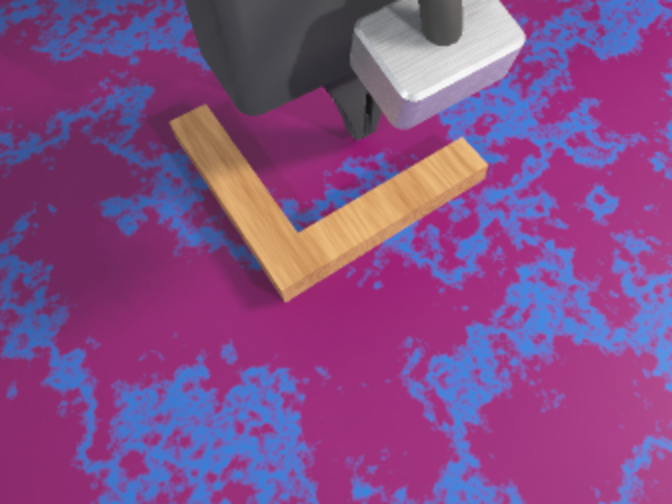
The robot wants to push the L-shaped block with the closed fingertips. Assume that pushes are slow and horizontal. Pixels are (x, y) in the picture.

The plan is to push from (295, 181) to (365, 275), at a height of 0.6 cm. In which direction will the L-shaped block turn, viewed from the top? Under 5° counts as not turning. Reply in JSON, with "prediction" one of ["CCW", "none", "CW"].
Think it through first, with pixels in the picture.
In the picture, it goes mostly down.
The center of mass is at (313, 200).
The push's line passes through the center of mass.
Pushing down, through the center of mass, slides it with almost no turn.
Answer: {"prediction": "none"}
